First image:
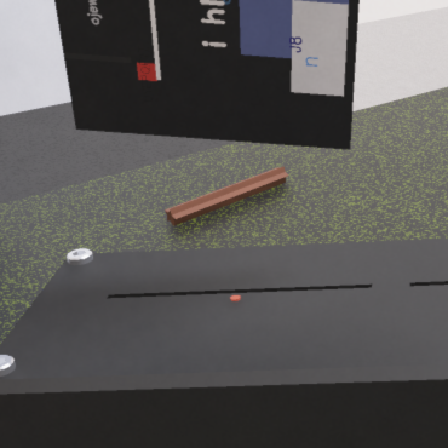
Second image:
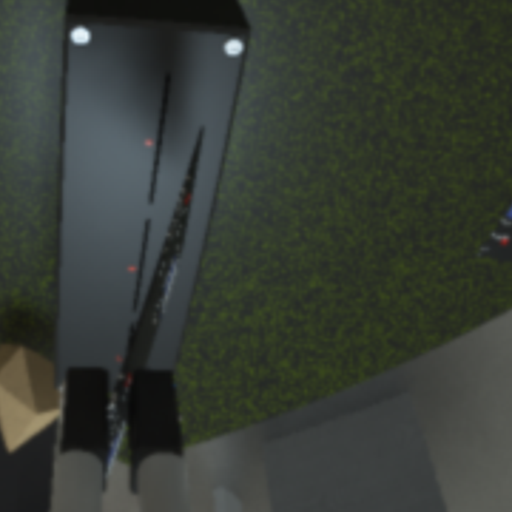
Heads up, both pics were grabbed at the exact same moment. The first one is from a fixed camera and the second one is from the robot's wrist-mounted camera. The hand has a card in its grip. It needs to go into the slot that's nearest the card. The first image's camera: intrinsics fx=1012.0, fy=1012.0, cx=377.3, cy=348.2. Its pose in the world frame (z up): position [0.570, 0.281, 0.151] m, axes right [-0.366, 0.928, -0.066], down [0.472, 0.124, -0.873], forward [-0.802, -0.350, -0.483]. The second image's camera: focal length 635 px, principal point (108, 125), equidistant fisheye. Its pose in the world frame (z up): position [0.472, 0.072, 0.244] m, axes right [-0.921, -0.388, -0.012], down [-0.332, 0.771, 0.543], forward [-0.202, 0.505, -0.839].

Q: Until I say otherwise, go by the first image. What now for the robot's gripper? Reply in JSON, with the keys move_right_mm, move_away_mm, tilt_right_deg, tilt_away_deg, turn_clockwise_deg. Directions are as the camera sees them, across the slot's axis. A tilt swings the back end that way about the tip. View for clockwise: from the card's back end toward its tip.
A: {"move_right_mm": 0.4, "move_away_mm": -8.6, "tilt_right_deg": -5, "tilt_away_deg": 18, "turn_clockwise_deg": 1}
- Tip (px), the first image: (214, 139)
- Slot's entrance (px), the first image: (238, 291)
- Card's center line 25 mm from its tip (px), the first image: (207, 21)
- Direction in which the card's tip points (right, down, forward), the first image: [-0.07, 0.70, 0.71]
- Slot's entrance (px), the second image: (159, 142)
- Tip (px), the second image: (191, 192)
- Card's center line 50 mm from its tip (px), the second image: (149, 326)
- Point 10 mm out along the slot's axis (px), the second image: (160, 159)
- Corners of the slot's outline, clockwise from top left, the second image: (165, 74), (171, 75), (153, 201), (148, 201)
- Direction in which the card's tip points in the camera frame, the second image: [0.30, -0.62, 0.72]
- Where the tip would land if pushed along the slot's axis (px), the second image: (183, 138)
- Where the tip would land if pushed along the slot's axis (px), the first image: (234, 274)
